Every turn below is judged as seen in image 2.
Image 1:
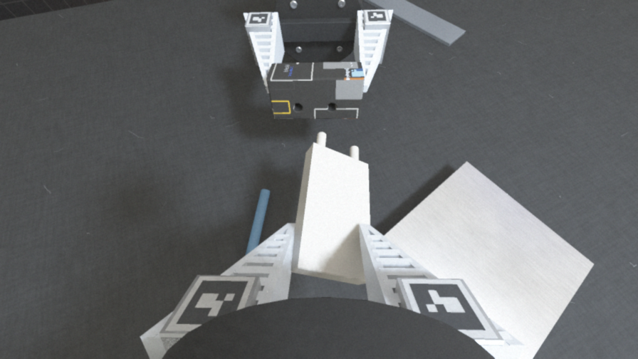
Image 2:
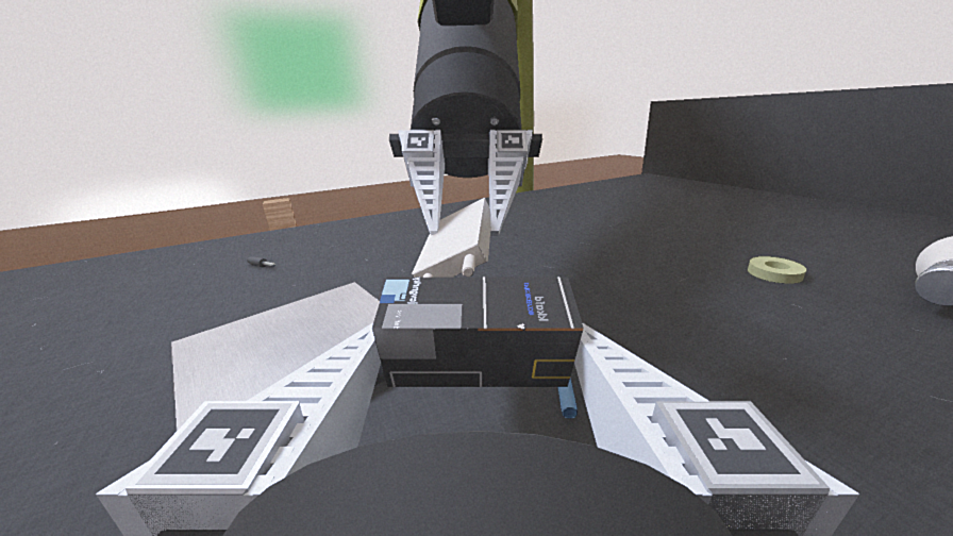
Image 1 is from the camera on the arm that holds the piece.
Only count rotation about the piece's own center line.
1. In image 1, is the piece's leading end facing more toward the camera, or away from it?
Away
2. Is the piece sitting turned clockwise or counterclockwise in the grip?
Counterclockwise
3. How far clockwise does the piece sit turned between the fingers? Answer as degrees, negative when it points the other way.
-28
